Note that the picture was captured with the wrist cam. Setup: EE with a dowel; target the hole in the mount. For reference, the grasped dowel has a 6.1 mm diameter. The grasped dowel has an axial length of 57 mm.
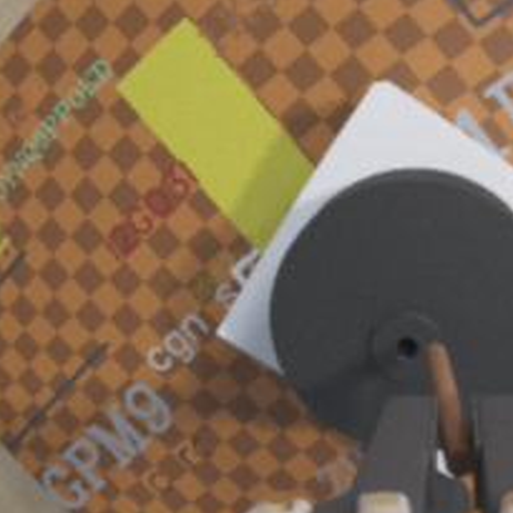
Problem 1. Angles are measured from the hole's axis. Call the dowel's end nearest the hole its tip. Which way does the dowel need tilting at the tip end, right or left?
Right
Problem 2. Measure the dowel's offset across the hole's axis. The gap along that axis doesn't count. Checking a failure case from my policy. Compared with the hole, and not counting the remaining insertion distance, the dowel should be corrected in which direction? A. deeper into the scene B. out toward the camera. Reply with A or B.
A
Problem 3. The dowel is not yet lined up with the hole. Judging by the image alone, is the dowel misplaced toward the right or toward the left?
Toward the right
